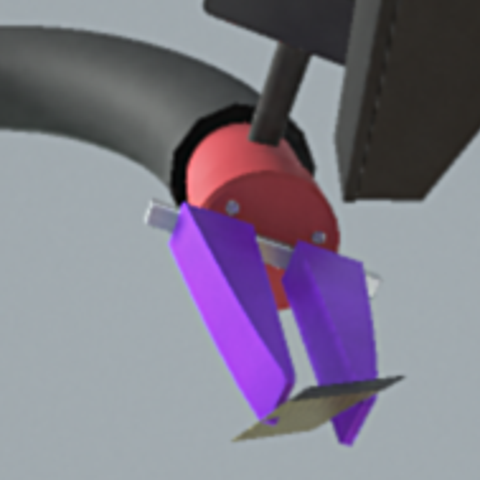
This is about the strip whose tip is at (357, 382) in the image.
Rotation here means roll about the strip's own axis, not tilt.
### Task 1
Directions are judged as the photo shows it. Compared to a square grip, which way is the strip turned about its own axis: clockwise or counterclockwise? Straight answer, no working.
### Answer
counterclockwise
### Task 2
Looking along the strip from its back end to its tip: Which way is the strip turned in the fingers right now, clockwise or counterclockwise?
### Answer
clockwise
